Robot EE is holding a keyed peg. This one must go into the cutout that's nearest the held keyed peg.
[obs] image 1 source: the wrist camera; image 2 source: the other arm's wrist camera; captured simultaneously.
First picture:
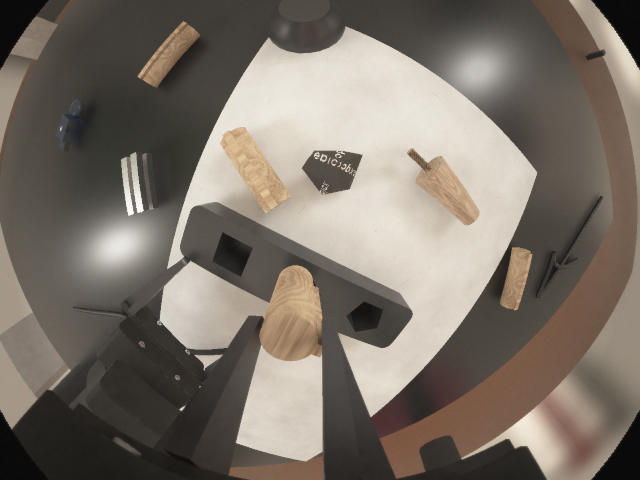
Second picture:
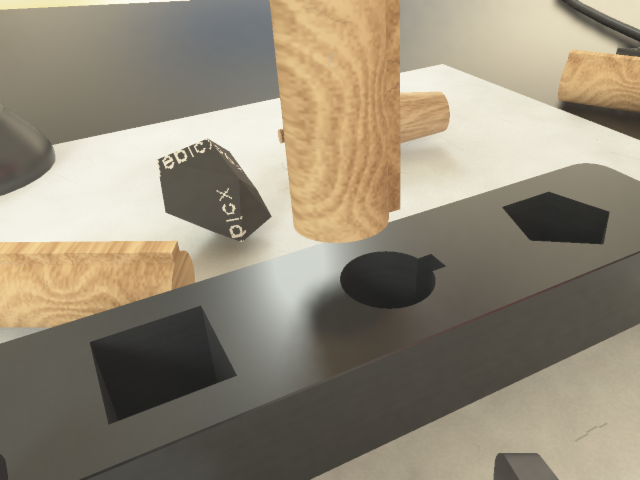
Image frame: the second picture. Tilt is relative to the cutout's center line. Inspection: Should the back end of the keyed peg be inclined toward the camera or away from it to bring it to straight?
The back end should be inclined 5° toward the camera.
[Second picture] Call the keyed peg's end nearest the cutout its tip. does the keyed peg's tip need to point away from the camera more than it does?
yes
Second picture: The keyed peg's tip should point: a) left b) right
a
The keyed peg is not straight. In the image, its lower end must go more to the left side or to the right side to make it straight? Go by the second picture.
left
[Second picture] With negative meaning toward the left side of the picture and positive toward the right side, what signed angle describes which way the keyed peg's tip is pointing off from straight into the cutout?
+2°
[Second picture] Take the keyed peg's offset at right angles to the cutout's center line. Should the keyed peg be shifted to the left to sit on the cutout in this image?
No
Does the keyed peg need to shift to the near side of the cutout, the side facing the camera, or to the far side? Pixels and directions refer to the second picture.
near
